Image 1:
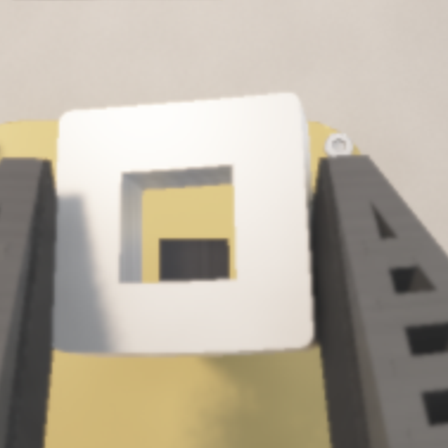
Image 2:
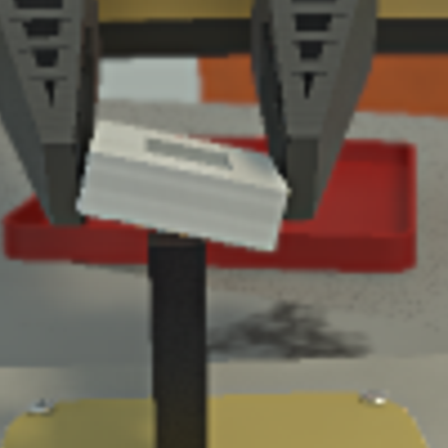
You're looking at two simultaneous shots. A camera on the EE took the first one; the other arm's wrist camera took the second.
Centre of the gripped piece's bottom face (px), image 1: [195, 239]
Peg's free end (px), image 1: [194, 272]
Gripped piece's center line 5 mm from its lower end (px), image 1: [184, 230]
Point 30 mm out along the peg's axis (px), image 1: [197, 213]
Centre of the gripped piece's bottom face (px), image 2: [175, 210]
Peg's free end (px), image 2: [176, 238]
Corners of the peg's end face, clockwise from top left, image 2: [148, 231], [203, 230], [205, 245], [147, 246]
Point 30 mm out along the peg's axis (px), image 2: [171, 26]
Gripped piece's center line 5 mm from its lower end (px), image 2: [182, 175]
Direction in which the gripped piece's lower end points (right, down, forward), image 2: [-0.22, 0.93, 0.30]
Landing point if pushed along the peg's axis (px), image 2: [175, 243]
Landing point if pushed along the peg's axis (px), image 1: [194, 247]
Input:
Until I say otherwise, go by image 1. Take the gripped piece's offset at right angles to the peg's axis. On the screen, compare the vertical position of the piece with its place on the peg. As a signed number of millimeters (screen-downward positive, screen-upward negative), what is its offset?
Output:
-3 mm
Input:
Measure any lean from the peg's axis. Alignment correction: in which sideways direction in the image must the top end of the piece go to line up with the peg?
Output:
Right
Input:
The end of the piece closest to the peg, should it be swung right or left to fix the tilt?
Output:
It should be swung left.
